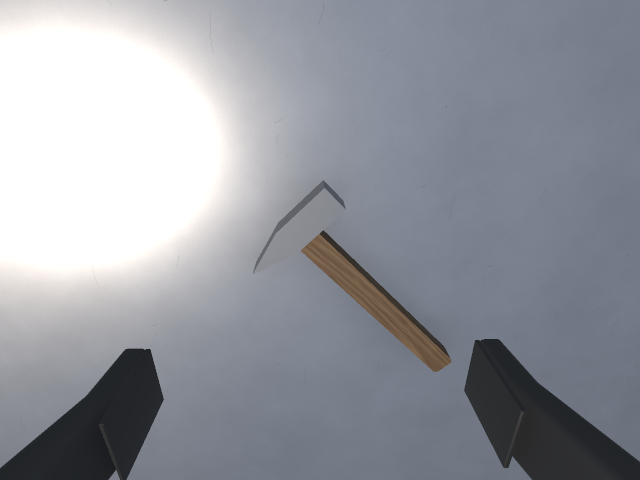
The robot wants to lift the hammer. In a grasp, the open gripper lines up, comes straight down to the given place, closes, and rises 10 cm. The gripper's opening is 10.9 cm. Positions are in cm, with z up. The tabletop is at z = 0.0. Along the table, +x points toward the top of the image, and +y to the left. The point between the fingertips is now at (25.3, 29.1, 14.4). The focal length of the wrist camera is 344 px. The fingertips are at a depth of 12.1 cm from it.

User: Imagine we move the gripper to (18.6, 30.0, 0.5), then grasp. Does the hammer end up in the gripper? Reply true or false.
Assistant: false

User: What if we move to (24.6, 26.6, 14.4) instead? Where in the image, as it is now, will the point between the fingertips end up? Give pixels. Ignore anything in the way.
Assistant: (384, 383)

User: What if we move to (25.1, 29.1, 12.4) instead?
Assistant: (316, 335)

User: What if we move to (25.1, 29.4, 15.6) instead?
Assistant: (308, 403)

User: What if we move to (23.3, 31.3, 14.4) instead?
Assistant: (257, 412)
